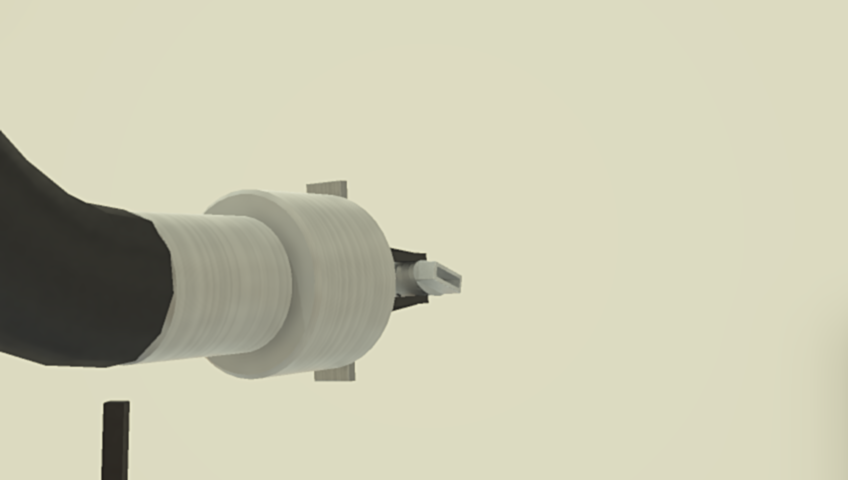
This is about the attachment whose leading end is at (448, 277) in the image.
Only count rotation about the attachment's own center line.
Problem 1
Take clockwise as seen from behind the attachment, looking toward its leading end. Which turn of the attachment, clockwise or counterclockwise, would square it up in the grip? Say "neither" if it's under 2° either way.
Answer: Clockwise
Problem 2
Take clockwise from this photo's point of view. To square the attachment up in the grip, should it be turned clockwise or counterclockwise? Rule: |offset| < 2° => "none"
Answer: Counterclockwise
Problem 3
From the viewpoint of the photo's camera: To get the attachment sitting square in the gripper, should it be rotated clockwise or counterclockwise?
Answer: Counterclockwise
